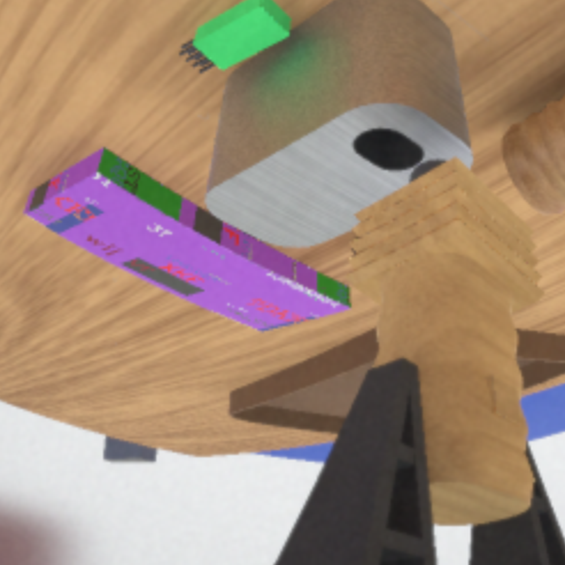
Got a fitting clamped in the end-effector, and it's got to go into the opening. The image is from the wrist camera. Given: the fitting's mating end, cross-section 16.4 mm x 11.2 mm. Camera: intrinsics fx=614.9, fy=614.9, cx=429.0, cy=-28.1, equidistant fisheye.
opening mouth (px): (388, 150)
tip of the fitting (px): (444, 185)
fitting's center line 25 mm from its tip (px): (446, 279)
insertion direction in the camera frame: [-0.09, -0.60, 0.79]
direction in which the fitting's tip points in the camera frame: [0.00, -0.39, 0.92]
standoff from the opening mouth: 7.8 mm
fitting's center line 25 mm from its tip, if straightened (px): (459, 296)
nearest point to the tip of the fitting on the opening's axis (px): (390, 181)
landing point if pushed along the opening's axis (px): (440, 155)
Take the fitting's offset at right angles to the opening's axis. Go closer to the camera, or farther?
Closer.
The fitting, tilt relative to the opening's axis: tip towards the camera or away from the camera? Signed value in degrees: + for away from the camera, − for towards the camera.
15
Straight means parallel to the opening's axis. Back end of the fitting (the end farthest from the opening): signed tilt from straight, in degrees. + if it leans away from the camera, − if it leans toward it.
-15°
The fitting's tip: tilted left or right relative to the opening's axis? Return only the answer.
right
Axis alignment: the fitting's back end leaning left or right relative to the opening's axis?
left
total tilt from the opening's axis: 15°
